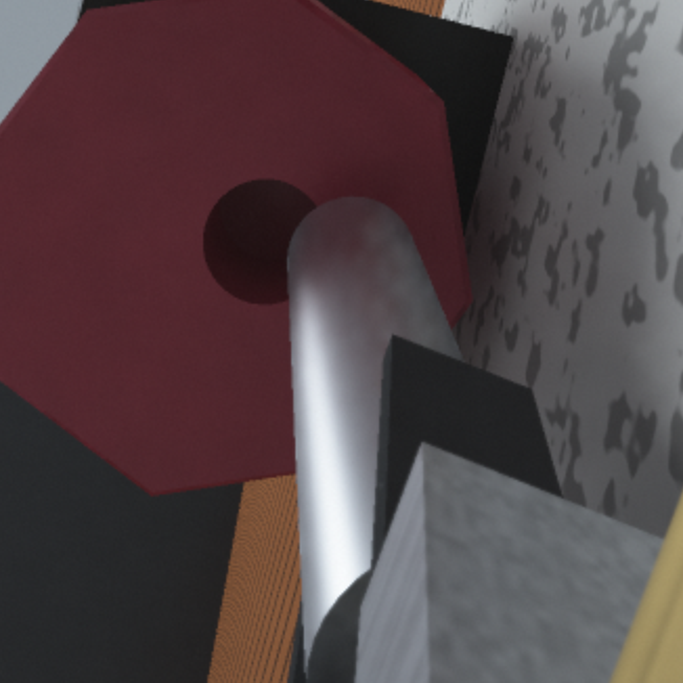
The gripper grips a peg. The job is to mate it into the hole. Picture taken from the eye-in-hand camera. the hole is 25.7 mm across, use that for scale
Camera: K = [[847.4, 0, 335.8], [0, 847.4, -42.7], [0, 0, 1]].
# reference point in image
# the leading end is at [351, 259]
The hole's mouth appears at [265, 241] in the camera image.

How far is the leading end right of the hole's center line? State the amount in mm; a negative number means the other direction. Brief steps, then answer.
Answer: Leading end at [351, 259], hole at [265, 241]
Gap along the axis ≈ 10.4 mm
Pushed straight in, it lands at [350, 243]
Its miss has a component of 84.9 px right
Scale that way ≈ 4.84 px/mm
Offset = 84.9 / 4.84 = 17.5 mm
Final answer: 17.5
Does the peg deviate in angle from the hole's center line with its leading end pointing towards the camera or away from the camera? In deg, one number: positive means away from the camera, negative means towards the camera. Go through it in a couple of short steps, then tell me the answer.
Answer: If it were straight, the peg would be seen about 18° from end-on
It's seen about 24° from end-on
Its back end leans 24 - 18 = 6° away from the camera, so its leading end points towards the camera
Final answer: -6
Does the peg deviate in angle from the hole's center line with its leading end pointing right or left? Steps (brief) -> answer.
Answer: Leading end at [351, 259]
30 mm back along its center line: [369, 338]
If it were straight, that would be at [357, 320]
The difference has a component of 13.5 px right
At about 6.29 px/mm, that's 13.5 / 6.29 = 2.1 mm
Its back end leans asin(2.1 / 30) = 4° that way, so its leading end points left
Final answer: Left
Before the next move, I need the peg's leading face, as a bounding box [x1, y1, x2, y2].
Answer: [287, 196, 415, 321]
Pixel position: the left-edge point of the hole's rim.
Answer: [202, 237]
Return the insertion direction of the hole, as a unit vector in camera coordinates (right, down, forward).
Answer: [-0.01, 0.03, 1.00]
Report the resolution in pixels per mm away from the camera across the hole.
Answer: 4.9
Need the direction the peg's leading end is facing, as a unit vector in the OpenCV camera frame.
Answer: [-0.08, -0.07, 0.99]
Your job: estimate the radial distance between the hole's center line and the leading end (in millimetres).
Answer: 17.6
